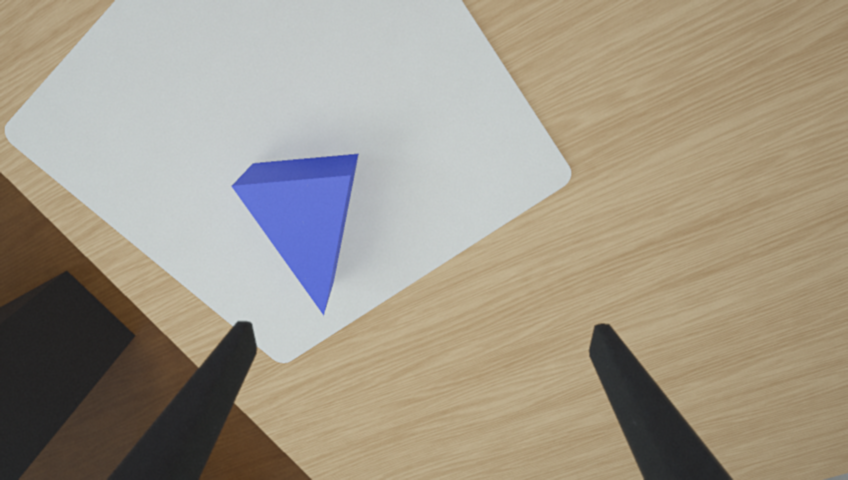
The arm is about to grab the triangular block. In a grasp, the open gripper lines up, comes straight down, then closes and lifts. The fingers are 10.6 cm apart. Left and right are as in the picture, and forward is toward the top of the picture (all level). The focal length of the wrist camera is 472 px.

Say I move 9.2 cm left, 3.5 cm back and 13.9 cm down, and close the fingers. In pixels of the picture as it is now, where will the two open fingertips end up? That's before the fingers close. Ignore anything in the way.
[186, 229] and [360, 230]

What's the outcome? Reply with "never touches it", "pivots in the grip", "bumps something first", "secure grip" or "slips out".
secure grip

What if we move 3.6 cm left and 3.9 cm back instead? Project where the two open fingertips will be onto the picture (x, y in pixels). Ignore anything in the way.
[173, 421] and [470, 423]

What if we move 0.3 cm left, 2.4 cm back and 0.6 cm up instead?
[252, 404] and [575, 406]

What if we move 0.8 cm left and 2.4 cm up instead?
[196, 394] and [587, 397]

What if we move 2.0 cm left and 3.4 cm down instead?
[232, 275] and [511, 277]

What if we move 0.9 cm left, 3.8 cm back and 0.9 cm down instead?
[255, 400] and [541, 402]

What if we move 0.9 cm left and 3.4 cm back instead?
[247, 411] and [549, 413]

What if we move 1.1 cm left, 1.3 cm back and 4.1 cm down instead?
[264, 293] and [526, 295]
